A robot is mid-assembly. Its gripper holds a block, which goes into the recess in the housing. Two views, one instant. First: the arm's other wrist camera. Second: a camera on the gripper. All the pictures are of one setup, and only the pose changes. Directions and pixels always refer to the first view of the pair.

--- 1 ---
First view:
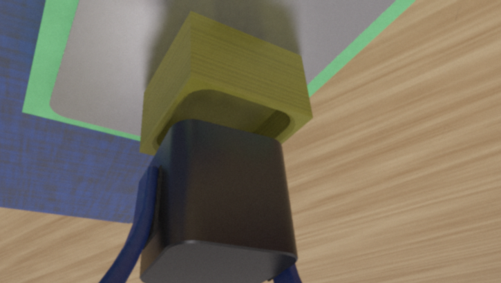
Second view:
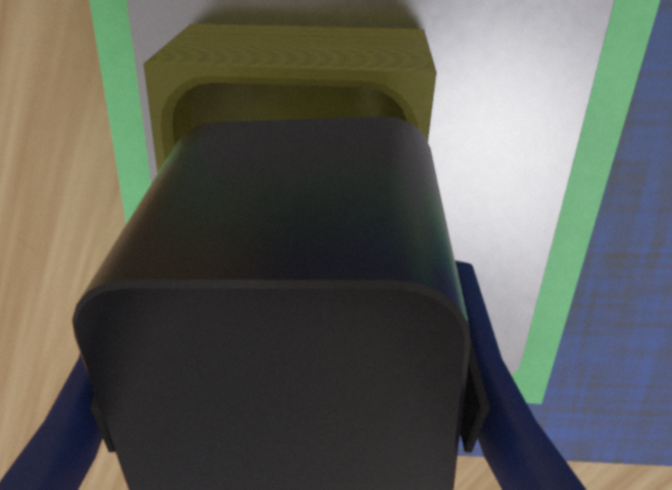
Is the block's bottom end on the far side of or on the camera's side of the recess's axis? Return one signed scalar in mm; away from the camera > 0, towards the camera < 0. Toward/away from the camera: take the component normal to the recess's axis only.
-2.1
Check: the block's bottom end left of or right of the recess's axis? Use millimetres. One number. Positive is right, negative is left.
-3.9
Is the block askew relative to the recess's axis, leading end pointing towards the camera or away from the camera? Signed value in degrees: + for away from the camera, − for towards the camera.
+2
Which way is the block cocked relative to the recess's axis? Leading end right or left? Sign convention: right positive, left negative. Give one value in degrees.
0
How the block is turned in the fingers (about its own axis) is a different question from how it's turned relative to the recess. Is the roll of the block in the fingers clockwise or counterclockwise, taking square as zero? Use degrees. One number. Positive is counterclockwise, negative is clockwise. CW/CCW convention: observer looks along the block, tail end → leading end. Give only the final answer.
+4
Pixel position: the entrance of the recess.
(221,136)
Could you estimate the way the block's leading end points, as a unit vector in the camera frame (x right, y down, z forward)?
[-0.04, -0.84, 0.54]
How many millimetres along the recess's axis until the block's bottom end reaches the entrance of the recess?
11.6 mm

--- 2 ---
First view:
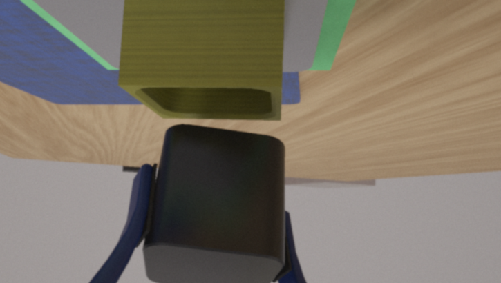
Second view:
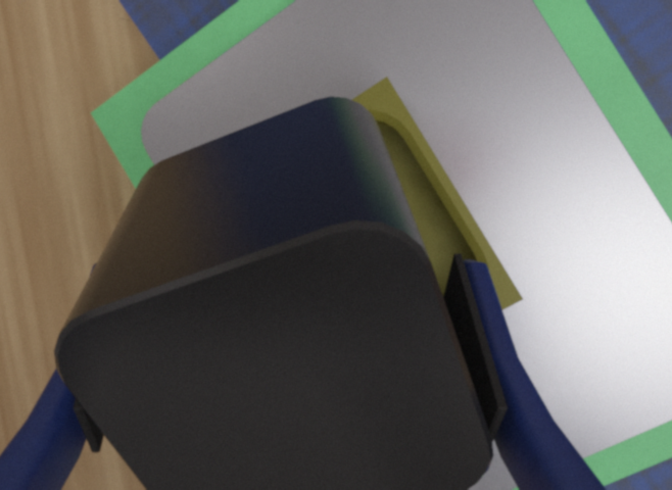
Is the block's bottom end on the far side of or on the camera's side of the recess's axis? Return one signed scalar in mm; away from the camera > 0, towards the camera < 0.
+7.0
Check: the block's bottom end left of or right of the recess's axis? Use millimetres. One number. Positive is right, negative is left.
+4.5
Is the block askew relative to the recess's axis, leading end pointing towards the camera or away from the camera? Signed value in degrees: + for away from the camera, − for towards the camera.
+26
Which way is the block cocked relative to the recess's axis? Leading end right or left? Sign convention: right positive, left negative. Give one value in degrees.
+3
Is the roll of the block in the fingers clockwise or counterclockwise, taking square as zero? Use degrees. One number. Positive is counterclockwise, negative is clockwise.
+22
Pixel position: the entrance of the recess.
(210,105)
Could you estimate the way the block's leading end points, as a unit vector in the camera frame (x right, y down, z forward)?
[0.09, -0.84, 0.53]
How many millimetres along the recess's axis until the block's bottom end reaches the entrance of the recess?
18.5 mm

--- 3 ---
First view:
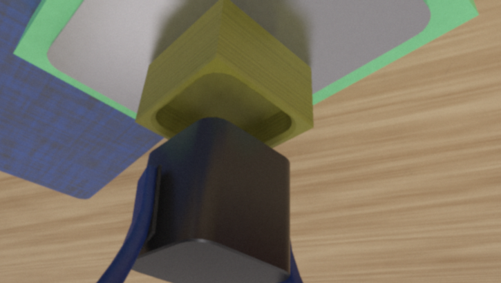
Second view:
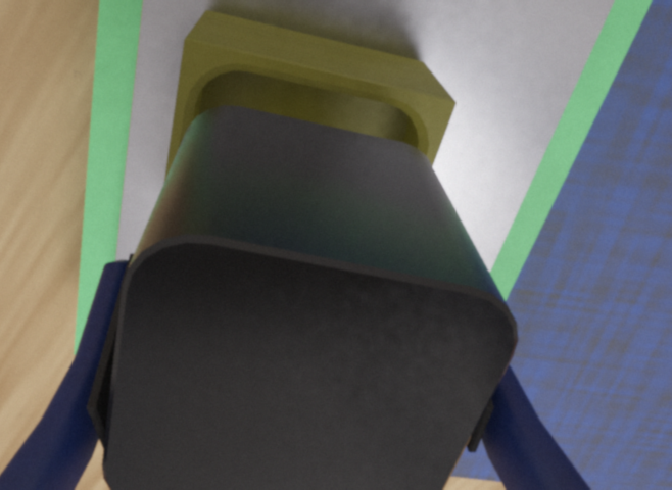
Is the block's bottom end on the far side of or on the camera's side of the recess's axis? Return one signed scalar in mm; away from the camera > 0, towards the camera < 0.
0.0
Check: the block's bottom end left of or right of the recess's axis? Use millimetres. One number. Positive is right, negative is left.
0.0
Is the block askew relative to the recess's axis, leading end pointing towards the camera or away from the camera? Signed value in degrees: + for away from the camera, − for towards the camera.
0
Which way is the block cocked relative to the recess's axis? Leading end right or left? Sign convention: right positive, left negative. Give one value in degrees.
0
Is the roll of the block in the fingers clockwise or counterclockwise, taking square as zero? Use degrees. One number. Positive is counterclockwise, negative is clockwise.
-13
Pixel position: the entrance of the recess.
(222,124)
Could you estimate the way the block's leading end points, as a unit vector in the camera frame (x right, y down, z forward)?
[0.09, -0.84, 0.53]
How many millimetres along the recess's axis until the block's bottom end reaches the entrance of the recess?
16.1 mm

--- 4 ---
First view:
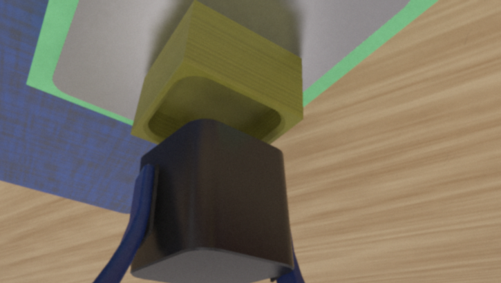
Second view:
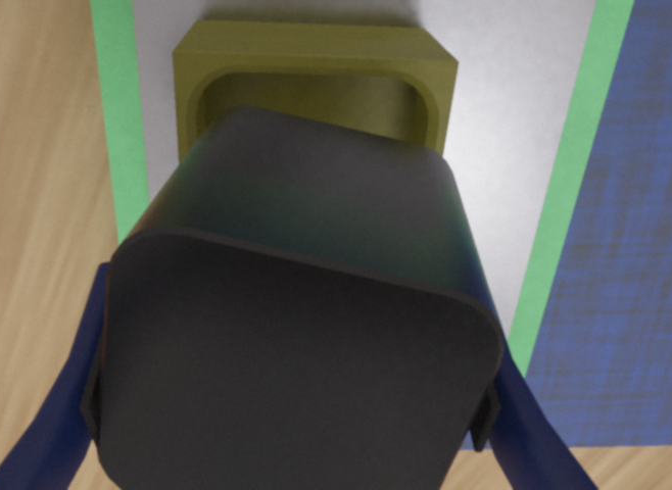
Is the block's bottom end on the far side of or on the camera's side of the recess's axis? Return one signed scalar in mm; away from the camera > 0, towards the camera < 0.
-2.0
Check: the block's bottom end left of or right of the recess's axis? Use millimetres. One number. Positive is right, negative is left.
+1.0
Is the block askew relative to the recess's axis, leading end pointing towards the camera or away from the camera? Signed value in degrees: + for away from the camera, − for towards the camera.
-3
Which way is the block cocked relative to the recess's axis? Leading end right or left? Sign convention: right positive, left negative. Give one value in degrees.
-6
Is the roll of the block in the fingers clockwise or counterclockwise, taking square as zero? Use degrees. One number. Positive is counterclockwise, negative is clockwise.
-11
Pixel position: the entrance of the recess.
(212,127)
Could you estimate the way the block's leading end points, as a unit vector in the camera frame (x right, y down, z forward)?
[-0.01, -0.88, 0.47]
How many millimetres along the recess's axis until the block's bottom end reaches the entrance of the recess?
15.0 mm
